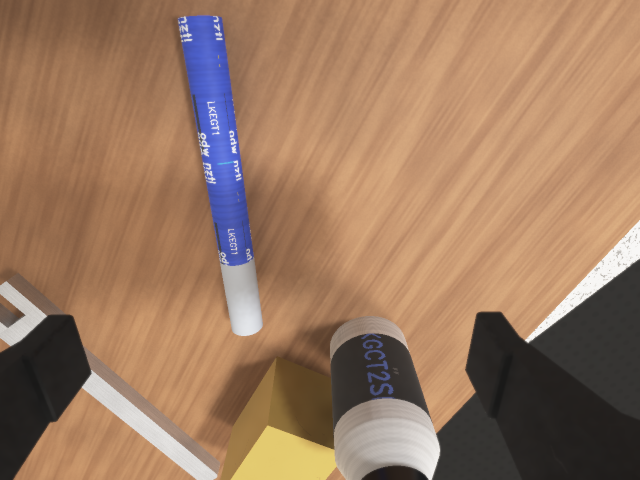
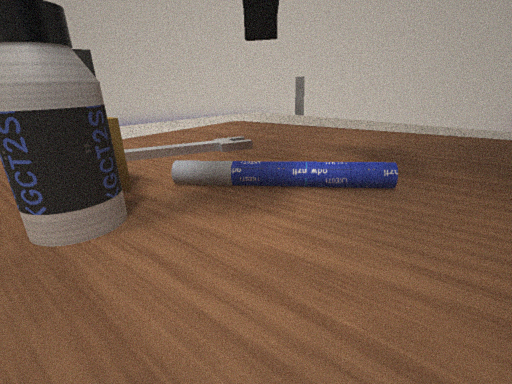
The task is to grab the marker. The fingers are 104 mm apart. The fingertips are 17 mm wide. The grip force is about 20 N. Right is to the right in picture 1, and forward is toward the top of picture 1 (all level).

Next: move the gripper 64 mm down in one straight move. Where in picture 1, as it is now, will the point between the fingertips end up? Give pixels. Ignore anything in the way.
(291, 243)

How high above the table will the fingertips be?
26 mm

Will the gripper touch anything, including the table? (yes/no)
no

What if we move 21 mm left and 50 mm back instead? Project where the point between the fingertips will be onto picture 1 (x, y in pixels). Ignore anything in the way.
(219, 466)

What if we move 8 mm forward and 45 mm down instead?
(287, 244)
